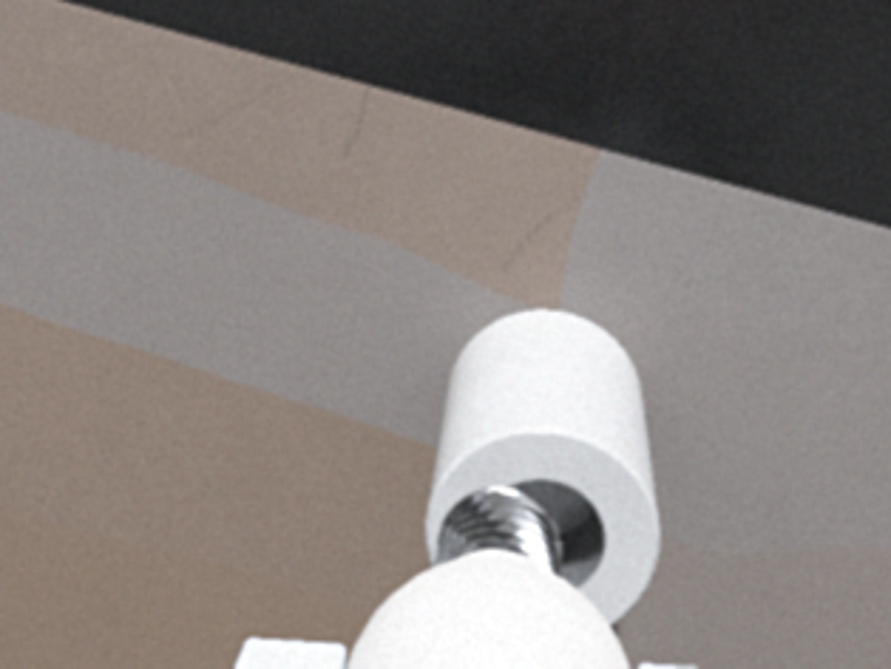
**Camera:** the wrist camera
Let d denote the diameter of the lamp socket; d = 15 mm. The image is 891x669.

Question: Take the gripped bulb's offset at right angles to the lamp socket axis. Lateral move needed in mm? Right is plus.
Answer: 5 mm
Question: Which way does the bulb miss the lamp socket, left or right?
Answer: left
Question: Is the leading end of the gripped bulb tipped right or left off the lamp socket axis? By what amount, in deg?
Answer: 0°
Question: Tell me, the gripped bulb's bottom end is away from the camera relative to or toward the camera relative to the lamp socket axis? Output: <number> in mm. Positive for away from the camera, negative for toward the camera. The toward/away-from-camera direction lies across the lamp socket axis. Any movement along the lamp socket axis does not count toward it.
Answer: -4
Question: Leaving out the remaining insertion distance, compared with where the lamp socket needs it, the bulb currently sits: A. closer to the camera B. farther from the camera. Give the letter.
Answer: A
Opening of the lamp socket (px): (542, 538)
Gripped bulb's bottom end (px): (498, 541)
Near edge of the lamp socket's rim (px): (544, 479)
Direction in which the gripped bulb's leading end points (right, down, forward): [0.06, -0.16, 0.99]
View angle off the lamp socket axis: 29°
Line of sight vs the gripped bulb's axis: 30°
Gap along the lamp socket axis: 8 mm
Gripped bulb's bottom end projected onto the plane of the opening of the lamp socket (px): (501, 504)
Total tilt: 0°
